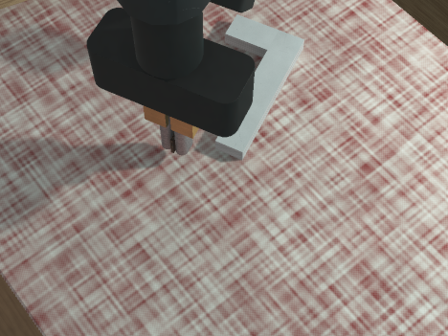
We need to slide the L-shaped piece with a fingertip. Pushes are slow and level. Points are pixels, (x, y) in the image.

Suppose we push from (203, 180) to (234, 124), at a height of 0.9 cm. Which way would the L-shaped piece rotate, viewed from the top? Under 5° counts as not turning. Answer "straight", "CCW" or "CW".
straight
